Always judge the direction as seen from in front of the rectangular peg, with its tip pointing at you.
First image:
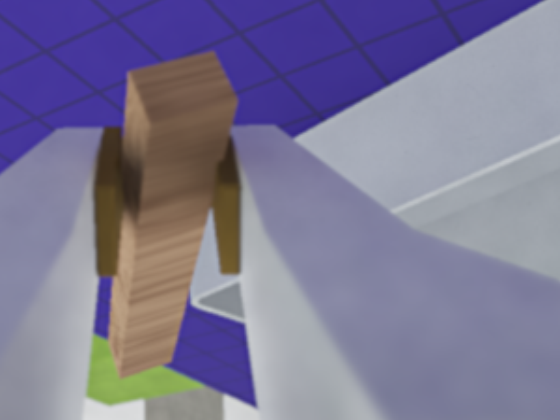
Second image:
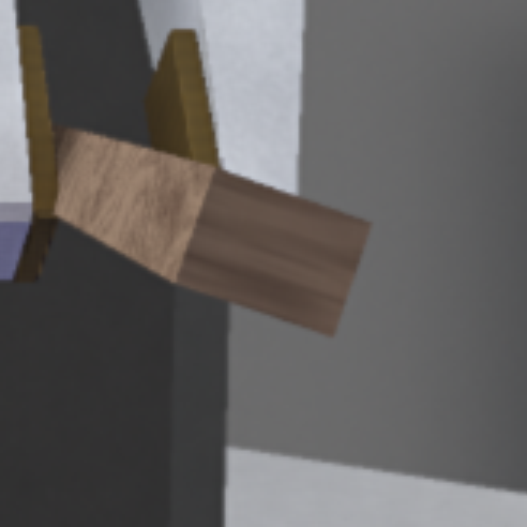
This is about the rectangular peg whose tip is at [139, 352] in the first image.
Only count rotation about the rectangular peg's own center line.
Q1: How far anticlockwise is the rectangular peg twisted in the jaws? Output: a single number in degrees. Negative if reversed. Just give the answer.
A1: -19
